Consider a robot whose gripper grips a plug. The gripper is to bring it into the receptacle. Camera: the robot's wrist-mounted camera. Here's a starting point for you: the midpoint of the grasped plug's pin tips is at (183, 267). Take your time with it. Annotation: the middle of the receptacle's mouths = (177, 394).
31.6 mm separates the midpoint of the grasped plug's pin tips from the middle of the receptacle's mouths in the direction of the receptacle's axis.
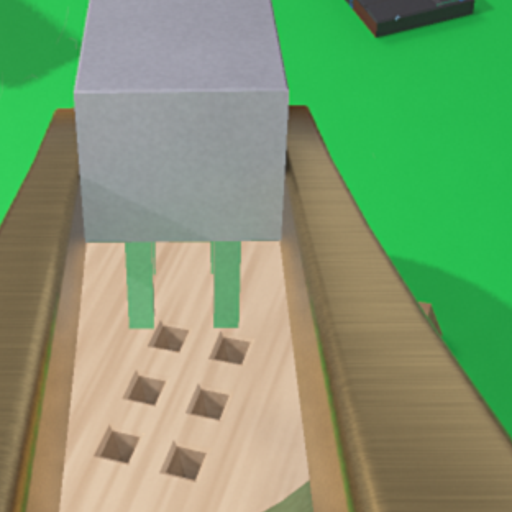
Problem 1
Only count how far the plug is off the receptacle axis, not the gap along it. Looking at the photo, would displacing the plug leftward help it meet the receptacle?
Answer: Yes
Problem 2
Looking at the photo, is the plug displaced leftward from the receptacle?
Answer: No
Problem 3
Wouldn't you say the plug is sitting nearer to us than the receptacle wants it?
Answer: Yes
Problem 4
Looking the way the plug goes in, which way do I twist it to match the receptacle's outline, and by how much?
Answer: Clockwise, 22°
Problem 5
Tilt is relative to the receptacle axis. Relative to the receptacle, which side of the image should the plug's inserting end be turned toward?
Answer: Right
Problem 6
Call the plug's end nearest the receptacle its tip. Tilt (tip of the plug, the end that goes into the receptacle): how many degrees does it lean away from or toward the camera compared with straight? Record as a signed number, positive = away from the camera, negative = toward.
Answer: -5°
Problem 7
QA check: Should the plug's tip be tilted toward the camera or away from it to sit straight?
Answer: The tip should be tilted 5° away from the camera.
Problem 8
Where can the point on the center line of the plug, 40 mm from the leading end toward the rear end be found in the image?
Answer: (180, 30)
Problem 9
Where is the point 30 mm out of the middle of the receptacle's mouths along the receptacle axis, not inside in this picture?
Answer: (146, 276)
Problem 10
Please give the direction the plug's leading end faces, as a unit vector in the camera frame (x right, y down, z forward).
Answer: [0.02, 0.84, 0.54]
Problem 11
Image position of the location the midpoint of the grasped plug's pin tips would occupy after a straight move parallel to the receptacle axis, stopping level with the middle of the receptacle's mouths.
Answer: (212, 393)
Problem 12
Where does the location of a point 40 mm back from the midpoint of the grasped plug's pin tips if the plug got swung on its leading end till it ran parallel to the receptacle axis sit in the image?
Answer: (133, 51)
